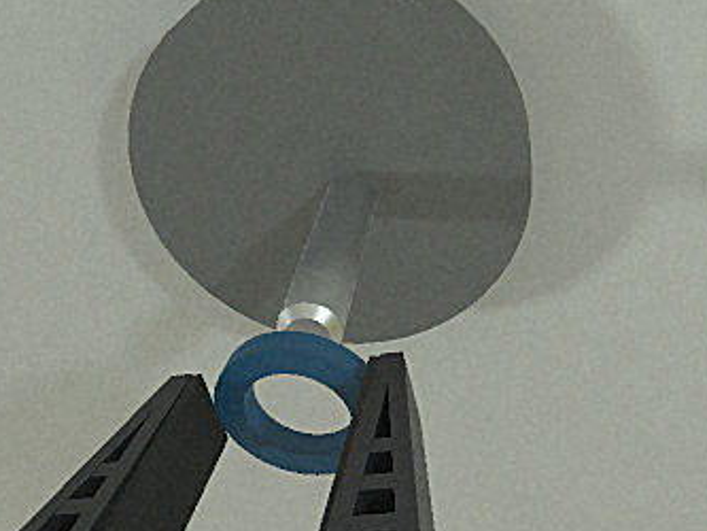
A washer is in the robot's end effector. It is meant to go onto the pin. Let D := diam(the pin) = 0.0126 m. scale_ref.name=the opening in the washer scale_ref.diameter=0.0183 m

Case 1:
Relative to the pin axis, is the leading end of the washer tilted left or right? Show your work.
Leading end at (306, 395)
10 mm back along its center line: (288, 437)
If it were straight, that would be at (293, 437)
The difference has a component of 4.9 px left
At about 6.34 px/mm, that's 4.9 / 6.34 = 0.8 mm
Its rear end leans asin(0.8 / 10) = 5° that way, so its leading end points right
Final answer: right
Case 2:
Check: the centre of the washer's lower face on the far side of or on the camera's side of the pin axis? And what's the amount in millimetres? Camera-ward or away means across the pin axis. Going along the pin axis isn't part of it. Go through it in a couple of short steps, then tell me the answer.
Leading end at (306, 395), pin at (307, 336)
Gap along the axis ≈ 18.7 mm
Pushed straight on, it lands at (325, 329)
Its miss has a component of 11.8 px towards the camera
Scale that way ≈ 4.12 px/mm
Offset = 11.8 / 4.12 = 2.9 mm
Final answer: camera's side, 2.9 mm
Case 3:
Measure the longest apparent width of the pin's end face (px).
46 px
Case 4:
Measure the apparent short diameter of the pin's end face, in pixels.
35 px
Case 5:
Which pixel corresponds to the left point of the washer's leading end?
(225, 368)
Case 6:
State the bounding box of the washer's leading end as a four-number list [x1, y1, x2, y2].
[224, 329, 387, 453]
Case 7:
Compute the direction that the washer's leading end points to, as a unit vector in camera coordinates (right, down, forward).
[0.12, -0.60, 0.79]
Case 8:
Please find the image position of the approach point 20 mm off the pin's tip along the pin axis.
(285, 407)
